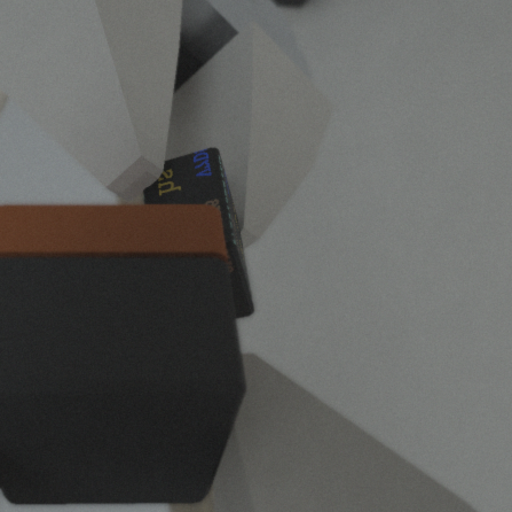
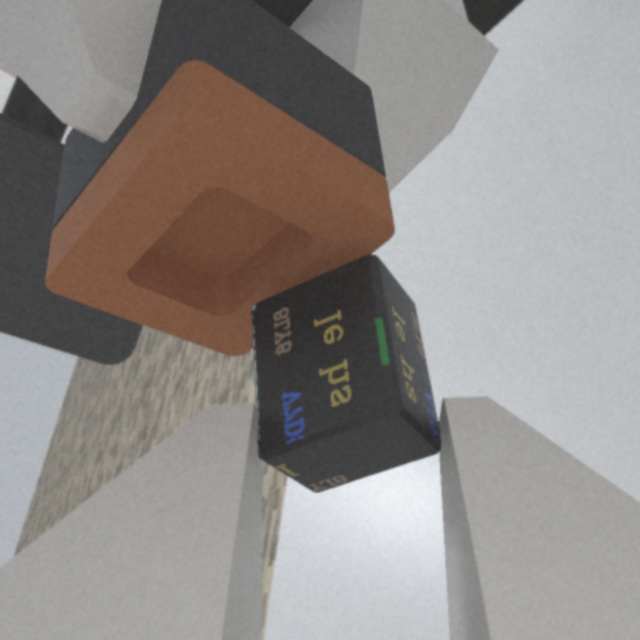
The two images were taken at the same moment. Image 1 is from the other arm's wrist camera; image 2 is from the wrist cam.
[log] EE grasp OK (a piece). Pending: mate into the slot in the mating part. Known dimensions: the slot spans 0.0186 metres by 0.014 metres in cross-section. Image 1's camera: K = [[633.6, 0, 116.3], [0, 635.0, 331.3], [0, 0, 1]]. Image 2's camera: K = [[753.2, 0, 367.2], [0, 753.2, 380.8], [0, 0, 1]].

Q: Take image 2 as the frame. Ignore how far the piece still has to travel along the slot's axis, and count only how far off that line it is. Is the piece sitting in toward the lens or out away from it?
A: out
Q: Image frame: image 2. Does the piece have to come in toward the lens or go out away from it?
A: in
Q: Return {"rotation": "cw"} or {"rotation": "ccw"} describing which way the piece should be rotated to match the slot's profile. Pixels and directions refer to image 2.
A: {"rotation": "ccw"}
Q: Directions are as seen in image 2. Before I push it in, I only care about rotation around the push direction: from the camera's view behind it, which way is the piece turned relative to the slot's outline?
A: Clockwise
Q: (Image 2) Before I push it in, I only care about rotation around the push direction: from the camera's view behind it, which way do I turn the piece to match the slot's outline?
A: Counterclockwise
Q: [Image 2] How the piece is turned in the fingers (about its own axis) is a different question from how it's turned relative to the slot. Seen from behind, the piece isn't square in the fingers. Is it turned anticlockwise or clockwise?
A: anticlockwise
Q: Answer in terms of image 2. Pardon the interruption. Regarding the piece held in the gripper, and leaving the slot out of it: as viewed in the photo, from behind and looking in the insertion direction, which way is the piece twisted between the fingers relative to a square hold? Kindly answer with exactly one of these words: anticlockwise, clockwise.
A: anticlockwise
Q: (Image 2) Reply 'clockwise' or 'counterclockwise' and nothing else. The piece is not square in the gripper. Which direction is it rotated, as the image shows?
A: counterclockwise
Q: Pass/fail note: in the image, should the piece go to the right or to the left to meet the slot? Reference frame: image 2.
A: To the left
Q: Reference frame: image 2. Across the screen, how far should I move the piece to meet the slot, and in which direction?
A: 12.9 mm to the left
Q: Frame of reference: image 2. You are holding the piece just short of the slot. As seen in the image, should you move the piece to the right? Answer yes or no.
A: No
